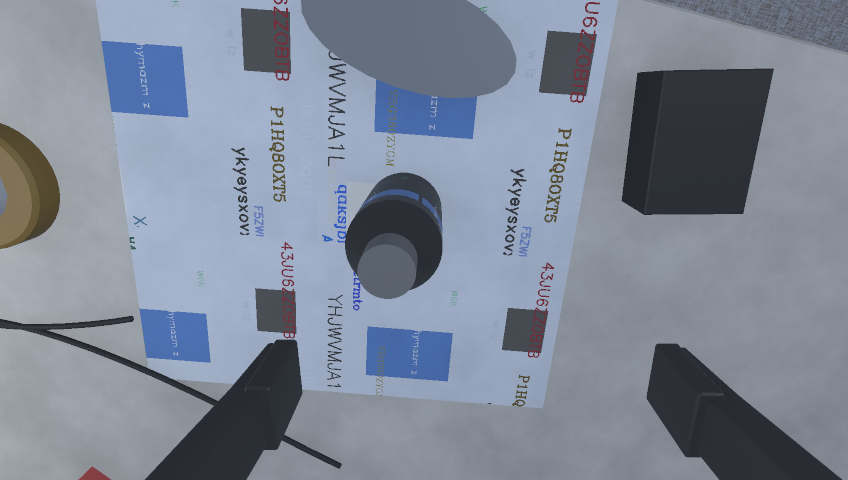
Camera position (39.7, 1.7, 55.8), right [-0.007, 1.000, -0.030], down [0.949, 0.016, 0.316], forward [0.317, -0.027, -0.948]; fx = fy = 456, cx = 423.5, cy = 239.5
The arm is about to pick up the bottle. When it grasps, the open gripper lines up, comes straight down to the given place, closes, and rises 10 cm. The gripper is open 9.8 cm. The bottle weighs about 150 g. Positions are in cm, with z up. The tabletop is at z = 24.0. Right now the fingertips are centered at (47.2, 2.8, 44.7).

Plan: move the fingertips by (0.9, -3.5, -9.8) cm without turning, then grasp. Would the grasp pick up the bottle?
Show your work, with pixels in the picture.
Open fingertips: (289, 266) and (487, 267)
Their height above the table: 10.9 cm
Way in: clear.
The fingers overlap it by 0.9 cm from their tips.
Width at the pads: 2.7 cm
Once gripped, the pads press on it head-on.
Weight: about 150 g
Center of mass: (398, 230), 0.1 cm horizontally from the middle of where it's gripped
The pads can hold that.
Answer: Yes.

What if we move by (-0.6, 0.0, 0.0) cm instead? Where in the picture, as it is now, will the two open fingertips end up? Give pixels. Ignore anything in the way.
(298, 348) and (653, 352)

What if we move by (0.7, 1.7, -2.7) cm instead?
(373, 341) and (662, 344)

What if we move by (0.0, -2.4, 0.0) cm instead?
(218, 365) and (564, 369)

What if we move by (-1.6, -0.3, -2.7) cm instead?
(311, 276) and (613, 278)

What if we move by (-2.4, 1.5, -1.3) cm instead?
(357, 273) and (695, 275)

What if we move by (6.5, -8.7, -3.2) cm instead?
(120, 456) and (364, 460)

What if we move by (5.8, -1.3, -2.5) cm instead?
(298, 460) and (560, 464)
